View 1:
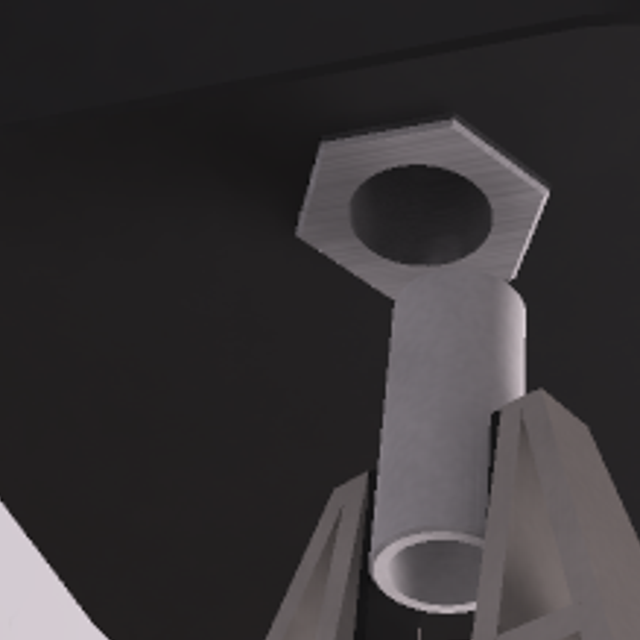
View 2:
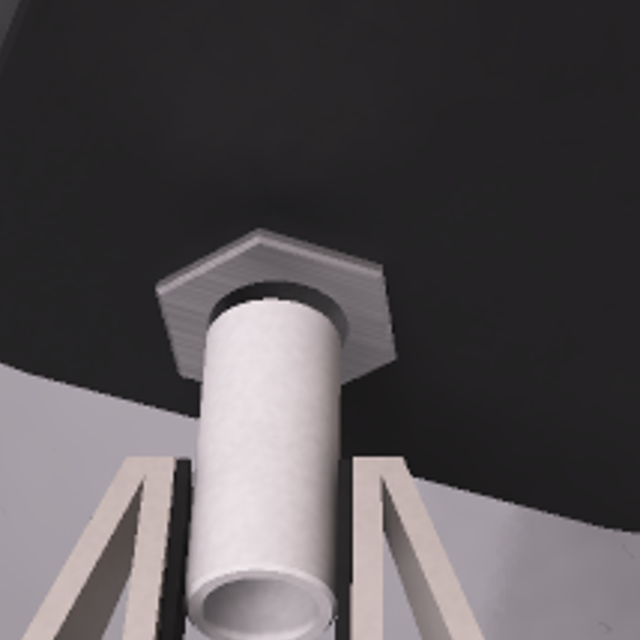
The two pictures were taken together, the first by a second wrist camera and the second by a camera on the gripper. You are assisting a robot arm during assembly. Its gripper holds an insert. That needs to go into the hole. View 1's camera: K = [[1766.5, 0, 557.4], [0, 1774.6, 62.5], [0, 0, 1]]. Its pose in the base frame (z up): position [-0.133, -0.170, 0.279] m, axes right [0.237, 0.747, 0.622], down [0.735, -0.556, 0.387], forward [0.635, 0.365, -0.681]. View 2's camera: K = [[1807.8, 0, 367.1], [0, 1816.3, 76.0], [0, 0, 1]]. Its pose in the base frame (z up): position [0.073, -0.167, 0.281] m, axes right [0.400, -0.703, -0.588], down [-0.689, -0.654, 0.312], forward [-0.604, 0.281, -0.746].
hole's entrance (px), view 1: (420, 216)
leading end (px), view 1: (459, 313)
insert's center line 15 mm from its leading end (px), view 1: (450, 469)
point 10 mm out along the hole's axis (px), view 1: (412, 310)
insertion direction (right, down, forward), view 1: [0.00, -0.65, 0.76]
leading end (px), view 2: (273, 344)
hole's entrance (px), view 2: (278, 328)
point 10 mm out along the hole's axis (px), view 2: (273, 425)
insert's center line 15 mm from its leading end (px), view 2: (265, 504)
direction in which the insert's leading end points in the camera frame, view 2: [0.00, -0.66, 0.75]
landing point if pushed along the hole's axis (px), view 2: (276, 283)
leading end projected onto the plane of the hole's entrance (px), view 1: (463, 254)

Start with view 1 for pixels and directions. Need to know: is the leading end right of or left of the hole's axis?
right

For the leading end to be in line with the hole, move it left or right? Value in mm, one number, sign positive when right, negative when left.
-3.7

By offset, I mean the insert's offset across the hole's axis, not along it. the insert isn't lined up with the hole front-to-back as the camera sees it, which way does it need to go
forward, toward the camera

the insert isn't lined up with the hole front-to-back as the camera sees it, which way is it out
back, away from the camera
